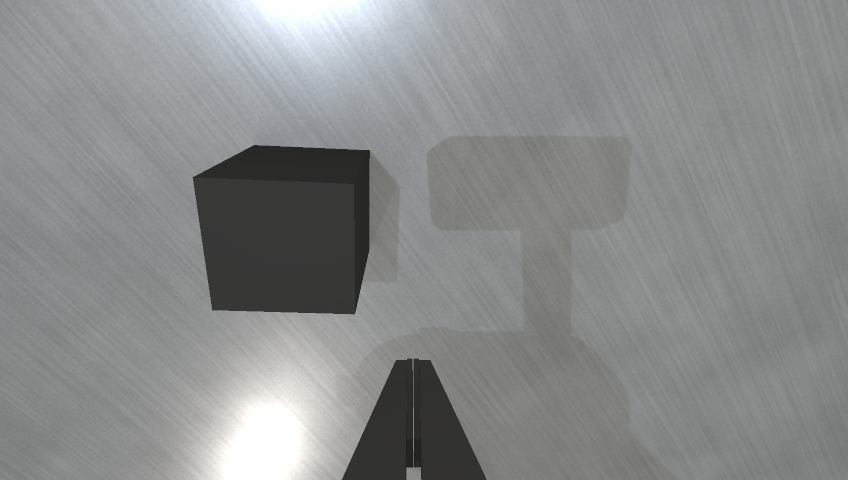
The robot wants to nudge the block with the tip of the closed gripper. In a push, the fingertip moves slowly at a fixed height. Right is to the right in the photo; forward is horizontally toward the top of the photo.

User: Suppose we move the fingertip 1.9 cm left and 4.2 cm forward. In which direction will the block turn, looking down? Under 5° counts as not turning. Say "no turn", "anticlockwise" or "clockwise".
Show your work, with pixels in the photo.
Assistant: The push goes from (413, 371) to (335, 231).
In the photo, it goes mostly up.
The center of mass is at (299, 221). Projected to the push's height, it's at (289, 235).
The push's line passes right of the center of mass.
Pushing up, right of the center of mass, turns it counterclockwise.
Answer: anticlockwise

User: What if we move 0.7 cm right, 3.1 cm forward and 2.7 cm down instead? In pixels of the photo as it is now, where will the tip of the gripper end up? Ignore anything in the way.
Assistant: (432, 233)

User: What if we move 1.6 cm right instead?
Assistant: (471, 370)

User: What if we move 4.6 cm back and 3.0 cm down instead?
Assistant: (413, 419)

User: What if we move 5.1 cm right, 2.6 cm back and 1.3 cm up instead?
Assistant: (599, 475)

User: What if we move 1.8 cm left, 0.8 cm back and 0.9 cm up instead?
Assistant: (347, 421)
